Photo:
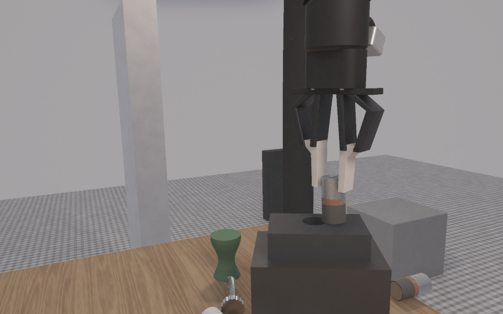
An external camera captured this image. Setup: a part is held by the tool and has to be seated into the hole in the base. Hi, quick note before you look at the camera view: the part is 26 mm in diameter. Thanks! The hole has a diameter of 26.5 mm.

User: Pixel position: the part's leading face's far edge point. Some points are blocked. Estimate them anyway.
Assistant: (333, 217)
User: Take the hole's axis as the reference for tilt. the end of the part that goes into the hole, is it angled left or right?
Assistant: right
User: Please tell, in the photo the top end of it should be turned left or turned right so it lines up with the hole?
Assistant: right
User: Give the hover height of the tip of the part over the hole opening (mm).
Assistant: 1
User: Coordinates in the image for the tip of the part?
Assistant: (334, 221)
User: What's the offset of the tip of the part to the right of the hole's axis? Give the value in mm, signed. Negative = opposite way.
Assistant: 21
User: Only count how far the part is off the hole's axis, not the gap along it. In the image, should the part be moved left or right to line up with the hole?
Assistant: Left
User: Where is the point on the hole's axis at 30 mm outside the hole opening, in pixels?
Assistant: (314, 195)
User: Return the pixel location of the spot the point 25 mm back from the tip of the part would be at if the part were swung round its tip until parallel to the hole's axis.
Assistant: (334, 199)
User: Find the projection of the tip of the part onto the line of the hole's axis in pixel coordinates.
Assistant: (314, 220)
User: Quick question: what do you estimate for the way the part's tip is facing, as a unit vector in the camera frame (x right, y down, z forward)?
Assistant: [0.05, 0.99, 0.12]
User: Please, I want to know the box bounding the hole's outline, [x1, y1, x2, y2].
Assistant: [302, 217, 326, 225]
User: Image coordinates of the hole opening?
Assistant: (314, 221)
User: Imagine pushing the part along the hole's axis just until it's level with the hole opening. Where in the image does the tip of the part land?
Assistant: (334, 221)
